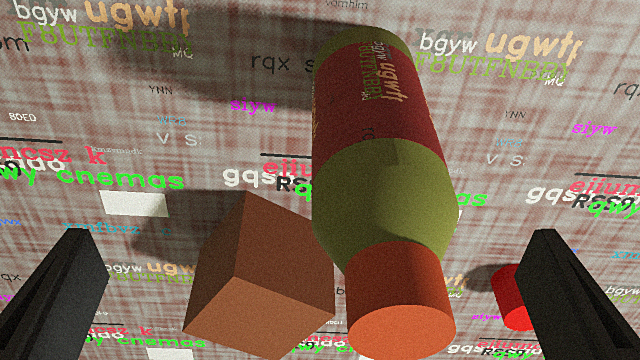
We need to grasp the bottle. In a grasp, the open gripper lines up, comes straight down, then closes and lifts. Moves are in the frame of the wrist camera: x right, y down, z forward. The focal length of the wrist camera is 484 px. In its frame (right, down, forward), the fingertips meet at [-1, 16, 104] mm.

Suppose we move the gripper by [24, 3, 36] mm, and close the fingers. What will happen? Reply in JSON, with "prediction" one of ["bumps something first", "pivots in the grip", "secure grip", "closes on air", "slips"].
{"prediction": "secure grip"}
